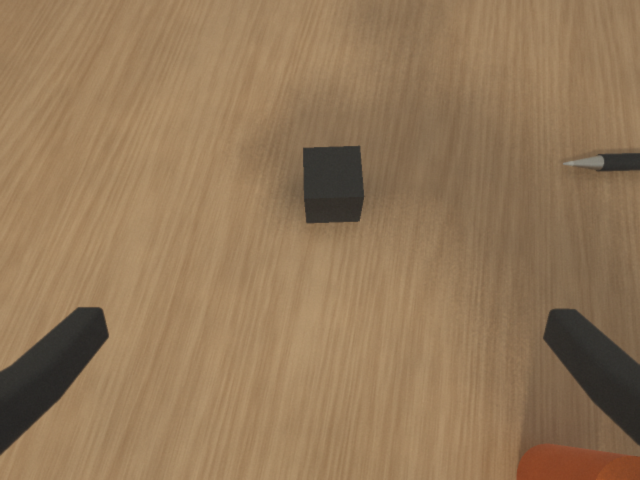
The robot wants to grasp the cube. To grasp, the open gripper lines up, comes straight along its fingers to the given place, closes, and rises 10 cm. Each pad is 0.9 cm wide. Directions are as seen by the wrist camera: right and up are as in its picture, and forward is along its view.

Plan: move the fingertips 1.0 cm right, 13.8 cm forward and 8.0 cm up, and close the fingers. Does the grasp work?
No
